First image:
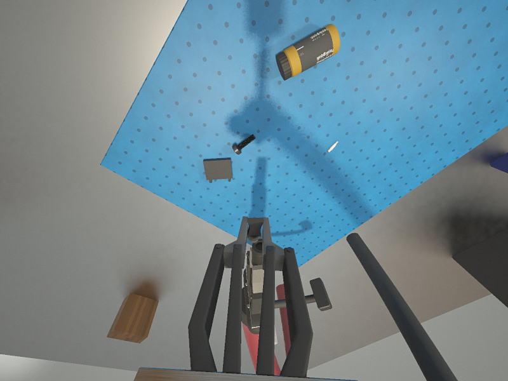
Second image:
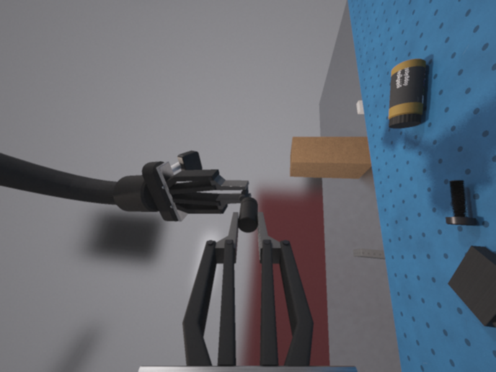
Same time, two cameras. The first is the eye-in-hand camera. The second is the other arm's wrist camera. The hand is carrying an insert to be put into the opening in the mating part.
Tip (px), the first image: (253, 239)
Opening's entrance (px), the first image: (260, 245)
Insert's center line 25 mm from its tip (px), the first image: (255, 221)
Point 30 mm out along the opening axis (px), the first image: (261, 229)
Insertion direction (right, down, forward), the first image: [-0.03, 0.76, 0.65]
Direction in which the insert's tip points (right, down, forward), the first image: [-0.09, 0.83, 0.55]
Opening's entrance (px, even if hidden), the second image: (249, 204)
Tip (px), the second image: (242, 199)
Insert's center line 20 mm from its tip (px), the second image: (245, 190)
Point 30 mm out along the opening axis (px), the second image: (250, 191)
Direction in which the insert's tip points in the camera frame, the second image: [-0.15, 0.53, -0.83]
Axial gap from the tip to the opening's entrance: 2.67 cm
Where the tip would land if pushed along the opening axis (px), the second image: (241, 211)
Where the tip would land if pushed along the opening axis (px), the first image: (252, 253)
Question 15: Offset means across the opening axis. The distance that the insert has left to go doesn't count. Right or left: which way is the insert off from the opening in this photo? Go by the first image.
It's off to the left.
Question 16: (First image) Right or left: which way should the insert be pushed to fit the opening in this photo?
It should be pushed to the right.
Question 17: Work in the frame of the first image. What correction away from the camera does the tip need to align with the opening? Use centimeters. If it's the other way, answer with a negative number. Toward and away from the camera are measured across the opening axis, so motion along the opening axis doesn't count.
1.12
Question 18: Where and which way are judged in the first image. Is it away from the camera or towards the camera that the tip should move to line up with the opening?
Away
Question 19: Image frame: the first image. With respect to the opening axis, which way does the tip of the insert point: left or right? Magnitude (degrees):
Left, 3°
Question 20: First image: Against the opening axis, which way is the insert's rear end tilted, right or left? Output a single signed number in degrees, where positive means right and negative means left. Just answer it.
3
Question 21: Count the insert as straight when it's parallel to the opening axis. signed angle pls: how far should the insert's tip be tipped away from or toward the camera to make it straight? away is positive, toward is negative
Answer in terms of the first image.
+7°
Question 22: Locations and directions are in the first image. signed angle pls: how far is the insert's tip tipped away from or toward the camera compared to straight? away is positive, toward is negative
-7°
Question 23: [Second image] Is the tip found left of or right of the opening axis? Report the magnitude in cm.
Left, 0.84 cm
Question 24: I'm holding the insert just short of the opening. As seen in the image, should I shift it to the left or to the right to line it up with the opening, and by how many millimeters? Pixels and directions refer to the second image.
To the right, 8.4 mm
